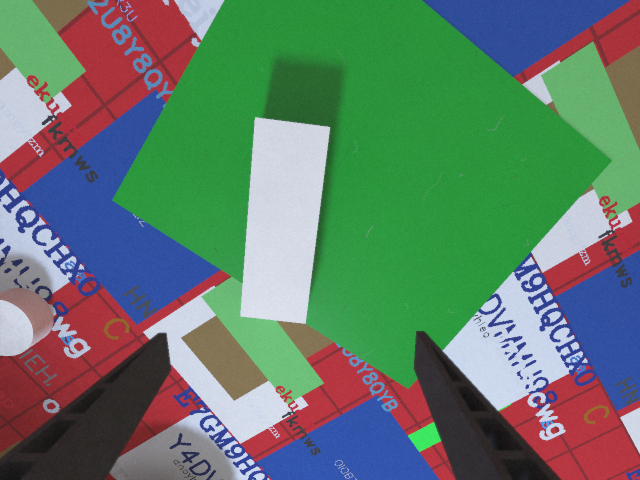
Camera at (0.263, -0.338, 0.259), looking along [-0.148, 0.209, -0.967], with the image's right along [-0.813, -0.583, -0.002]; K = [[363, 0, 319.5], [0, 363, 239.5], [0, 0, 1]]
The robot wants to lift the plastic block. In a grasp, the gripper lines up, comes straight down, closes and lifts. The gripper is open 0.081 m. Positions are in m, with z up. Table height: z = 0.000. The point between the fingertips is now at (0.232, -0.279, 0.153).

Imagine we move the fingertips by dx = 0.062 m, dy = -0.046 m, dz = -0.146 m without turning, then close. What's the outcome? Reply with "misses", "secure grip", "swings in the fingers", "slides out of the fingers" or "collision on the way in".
secure grip

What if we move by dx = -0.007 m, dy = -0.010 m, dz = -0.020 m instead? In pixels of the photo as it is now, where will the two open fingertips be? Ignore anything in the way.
(218, 313) and (431, 312)

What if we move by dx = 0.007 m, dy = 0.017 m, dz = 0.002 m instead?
(122, 381) and (368, 380)

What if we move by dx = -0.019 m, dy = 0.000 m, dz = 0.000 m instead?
(217, 380) and (457, 378)

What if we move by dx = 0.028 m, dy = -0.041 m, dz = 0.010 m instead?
(139, 207) and (440, 205)

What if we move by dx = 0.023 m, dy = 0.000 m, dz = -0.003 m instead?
(111, 309) and (357, 307)

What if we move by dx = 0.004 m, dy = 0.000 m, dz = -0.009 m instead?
(169, 331) and (399, 329)

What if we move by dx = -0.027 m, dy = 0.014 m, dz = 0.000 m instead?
(216, 421) and (448, 420)

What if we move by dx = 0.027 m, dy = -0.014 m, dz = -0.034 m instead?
(161, 245) and (363, 243)
